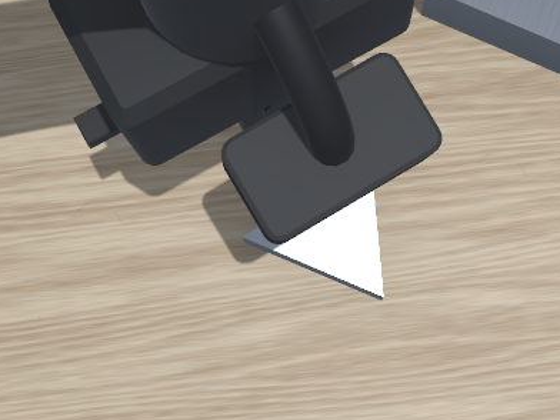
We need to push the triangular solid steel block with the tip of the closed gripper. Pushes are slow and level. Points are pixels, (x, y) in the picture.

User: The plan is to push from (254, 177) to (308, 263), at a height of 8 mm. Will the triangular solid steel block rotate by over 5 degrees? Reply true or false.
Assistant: true

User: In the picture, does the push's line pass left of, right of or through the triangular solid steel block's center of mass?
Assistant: Left of it

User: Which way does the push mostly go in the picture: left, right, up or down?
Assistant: down
